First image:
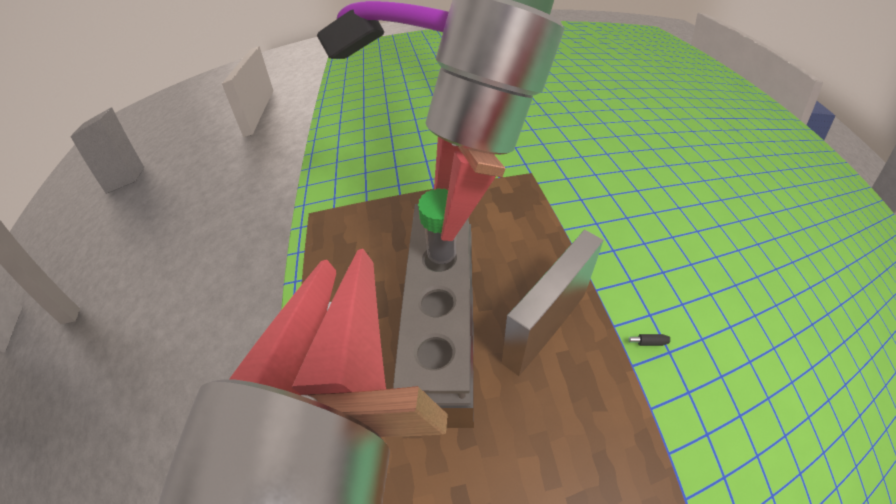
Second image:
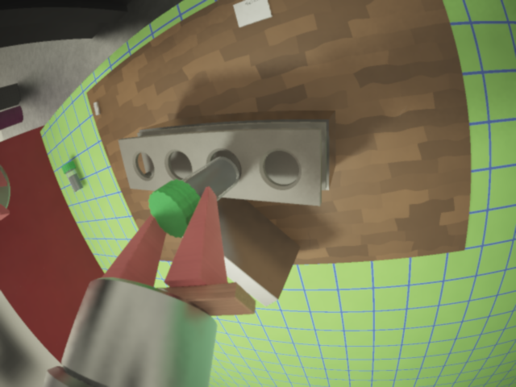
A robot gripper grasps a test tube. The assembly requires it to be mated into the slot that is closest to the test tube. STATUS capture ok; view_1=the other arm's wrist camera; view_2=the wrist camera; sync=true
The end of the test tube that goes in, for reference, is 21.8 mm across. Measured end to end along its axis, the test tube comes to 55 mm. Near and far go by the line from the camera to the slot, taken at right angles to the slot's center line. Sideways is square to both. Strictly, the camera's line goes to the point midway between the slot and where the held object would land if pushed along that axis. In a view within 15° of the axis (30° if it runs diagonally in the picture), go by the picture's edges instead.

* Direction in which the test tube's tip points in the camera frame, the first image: [0.01, 0.57, 0.82]
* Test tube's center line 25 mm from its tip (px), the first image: (440, 232)
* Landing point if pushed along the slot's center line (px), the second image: (227, 170)
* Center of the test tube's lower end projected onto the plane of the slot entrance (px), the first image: (441, 255)
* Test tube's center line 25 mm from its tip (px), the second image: (202, 189)
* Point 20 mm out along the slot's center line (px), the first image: (436, 240)
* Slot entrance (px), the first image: (439, 258)
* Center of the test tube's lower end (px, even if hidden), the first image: (441, 252)
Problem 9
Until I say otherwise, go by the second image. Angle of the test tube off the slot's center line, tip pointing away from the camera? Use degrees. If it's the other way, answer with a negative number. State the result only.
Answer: -7
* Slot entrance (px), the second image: (223, 167)
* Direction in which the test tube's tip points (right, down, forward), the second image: [0.45, -0.46, 0.77]
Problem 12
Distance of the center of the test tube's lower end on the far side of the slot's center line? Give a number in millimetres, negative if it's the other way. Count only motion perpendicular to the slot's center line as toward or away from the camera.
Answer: -1.6
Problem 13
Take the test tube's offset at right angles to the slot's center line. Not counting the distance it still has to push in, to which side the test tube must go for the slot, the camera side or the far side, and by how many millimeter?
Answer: To the far side, 1.6 mm.
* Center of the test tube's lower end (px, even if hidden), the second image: (225, 172)
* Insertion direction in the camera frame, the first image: [0.07, 0.65, 0.75]
